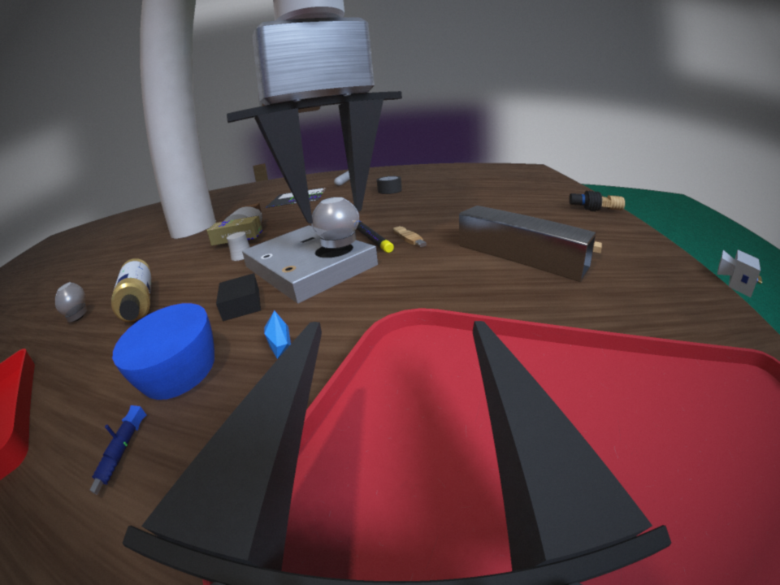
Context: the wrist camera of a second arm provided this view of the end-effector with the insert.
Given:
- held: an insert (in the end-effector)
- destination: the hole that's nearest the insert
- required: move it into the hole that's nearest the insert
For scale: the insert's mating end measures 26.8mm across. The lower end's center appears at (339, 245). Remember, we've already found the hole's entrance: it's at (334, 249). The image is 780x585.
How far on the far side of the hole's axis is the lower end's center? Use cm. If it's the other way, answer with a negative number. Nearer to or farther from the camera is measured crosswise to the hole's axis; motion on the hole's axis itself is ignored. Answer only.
-0.13
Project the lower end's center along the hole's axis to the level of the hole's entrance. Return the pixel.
(339, 249)
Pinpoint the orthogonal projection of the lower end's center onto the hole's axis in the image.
(333, 246)
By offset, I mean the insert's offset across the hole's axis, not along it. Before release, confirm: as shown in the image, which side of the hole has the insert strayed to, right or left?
Right
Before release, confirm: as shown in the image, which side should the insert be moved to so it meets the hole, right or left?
Left
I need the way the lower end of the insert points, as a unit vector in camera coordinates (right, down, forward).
[0.09, 0.87, 0.49]
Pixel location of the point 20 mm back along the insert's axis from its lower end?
(335, 220)
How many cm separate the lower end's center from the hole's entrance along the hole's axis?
0.31 cm
